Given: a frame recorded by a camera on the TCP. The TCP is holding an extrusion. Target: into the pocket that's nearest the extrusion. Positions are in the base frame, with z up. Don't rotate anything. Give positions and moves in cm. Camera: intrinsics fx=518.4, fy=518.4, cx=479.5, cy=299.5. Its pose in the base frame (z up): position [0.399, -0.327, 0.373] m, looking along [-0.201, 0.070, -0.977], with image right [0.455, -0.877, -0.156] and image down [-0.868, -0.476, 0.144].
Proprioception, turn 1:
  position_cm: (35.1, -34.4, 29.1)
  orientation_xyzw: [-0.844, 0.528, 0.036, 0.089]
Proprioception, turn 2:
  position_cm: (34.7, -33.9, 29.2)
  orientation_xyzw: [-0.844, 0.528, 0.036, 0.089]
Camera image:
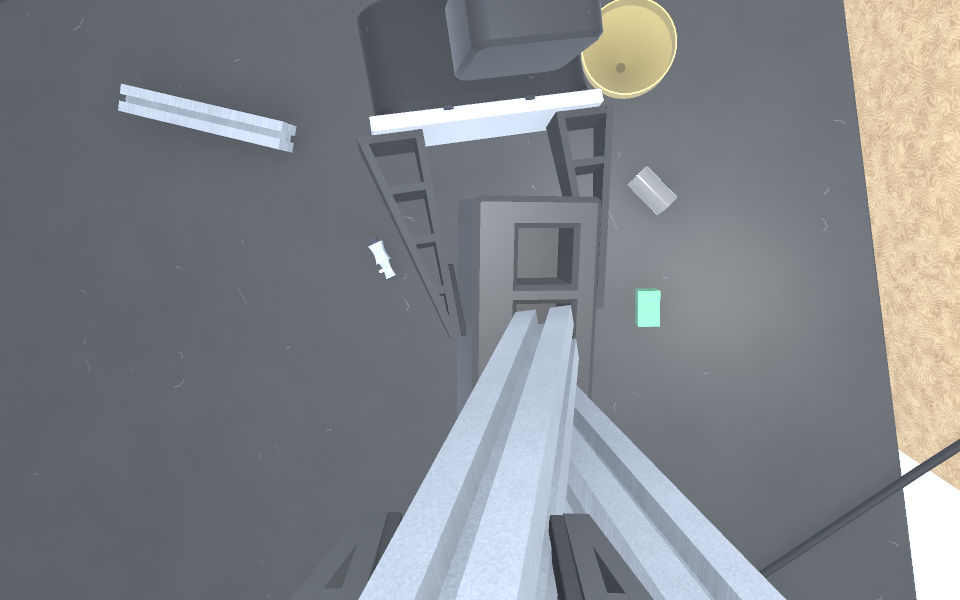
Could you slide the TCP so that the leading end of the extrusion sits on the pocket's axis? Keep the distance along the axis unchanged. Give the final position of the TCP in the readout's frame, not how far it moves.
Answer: (34.7, -33.9, 29.2)
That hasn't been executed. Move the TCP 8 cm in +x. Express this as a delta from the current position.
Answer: (8.0, 0.0, 0.0)
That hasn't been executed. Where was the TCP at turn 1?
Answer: (35.1, -34.4, 29.1)
